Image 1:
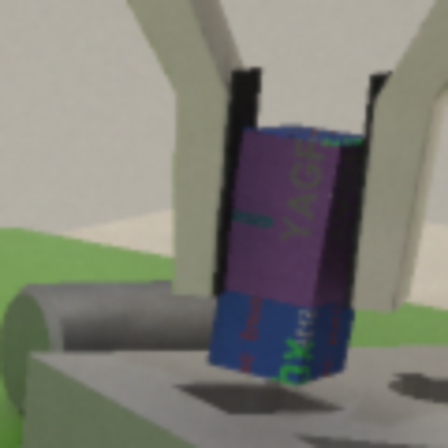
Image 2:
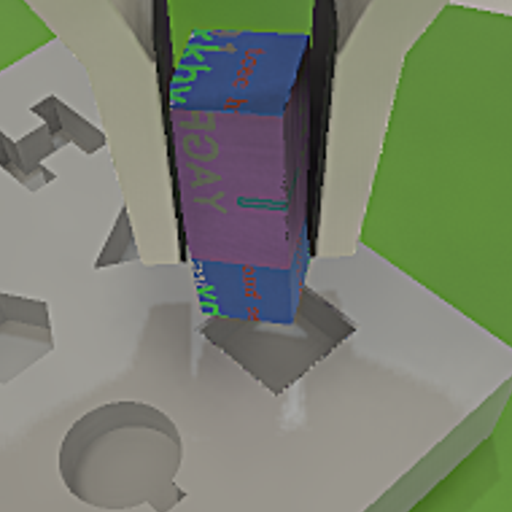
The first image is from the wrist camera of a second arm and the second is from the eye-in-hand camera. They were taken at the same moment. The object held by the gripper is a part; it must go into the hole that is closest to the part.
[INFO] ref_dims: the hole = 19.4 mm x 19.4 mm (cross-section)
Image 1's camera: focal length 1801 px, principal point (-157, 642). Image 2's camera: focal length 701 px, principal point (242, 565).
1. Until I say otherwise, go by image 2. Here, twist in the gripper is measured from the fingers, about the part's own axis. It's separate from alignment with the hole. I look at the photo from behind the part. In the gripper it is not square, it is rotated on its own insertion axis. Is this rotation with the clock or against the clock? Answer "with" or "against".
with
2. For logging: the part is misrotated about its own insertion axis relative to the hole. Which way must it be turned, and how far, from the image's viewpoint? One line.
clockwise 32.5 degrees
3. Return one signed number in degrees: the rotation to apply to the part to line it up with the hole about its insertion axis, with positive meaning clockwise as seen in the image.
32.5
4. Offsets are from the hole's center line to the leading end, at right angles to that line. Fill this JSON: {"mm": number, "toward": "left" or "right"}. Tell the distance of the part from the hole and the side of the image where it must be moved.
{"mm": 3.2, "toward": "right"}
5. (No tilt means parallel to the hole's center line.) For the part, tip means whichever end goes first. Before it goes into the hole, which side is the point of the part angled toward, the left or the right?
It's angled toward the right.
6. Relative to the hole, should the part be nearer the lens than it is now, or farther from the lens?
Nearer
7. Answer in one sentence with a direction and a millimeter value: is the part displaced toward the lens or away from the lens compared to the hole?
It is displaced 4.2 mm away from the lens.
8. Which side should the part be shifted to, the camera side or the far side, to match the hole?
The camera side, 4.2 mm.
